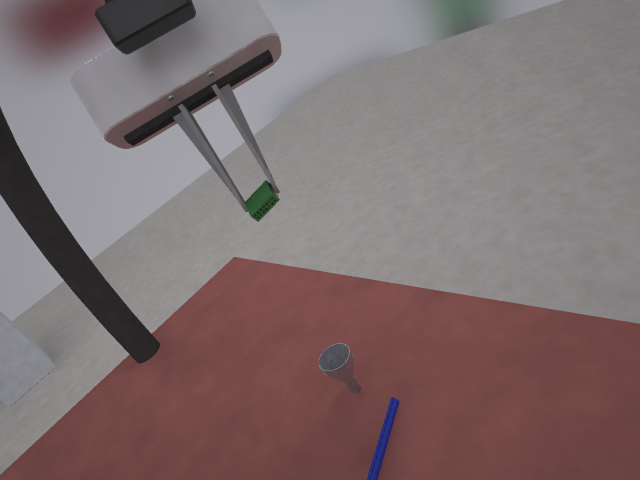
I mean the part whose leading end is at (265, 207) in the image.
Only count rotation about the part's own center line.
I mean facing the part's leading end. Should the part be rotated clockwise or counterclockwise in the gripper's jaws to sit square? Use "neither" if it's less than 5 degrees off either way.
clockwise

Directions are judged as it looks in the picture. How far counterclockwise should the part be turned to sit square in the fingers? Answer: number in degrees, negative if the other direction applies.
-17

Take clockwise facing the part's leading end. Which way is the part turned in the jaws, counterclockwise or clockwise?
counterclockwise

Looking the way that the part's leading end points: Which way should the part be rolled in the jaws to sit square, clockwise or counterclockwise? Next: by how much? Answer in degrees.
counterclockwise, 17 degrees
